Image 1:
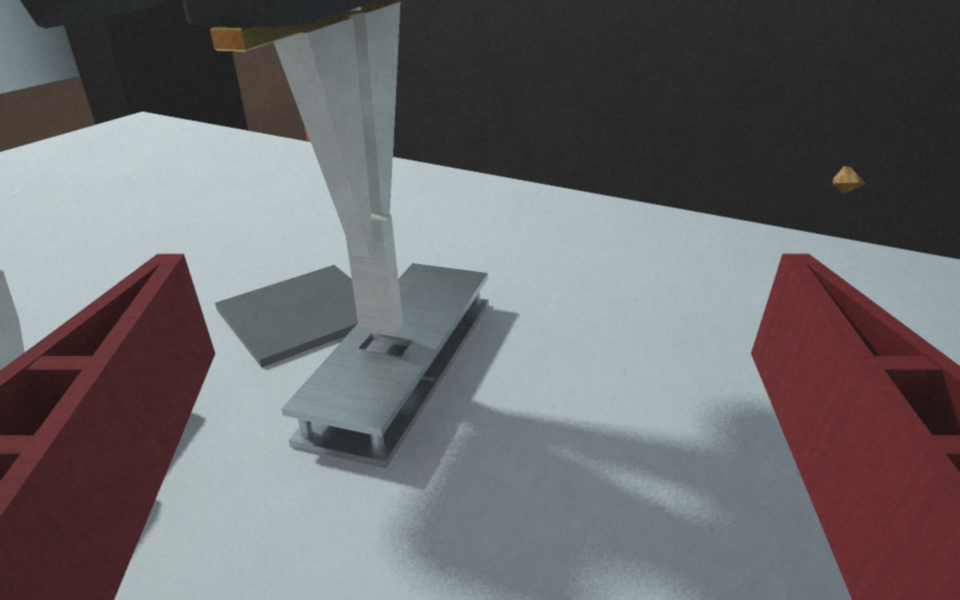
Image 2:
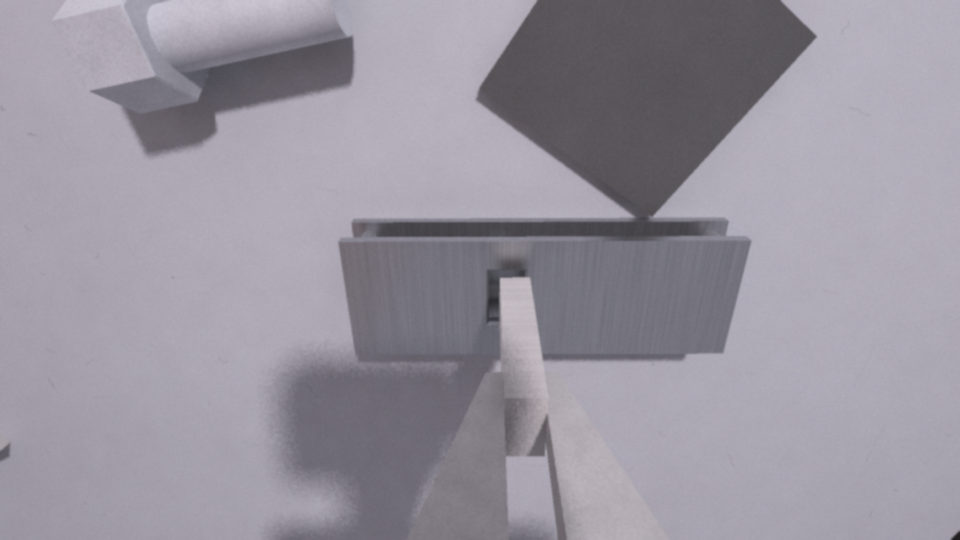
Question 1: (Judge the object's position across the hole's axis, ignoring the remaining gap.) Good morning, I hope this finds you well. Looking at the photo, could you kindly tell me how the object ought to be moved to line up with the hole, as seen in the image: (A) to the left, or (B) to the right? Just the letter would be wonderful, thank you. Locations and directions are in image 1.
B

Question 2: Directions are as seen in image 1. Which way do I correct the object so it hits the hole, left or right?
right

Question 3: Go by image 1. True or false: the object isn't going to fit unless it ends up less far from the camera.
True

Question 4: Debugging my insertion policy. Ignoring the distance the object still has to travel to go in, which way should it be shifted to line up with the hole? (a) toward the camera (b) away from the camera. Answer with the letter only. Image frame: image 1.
a

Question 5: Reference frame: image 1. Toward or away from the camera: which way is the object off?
Away from the camera
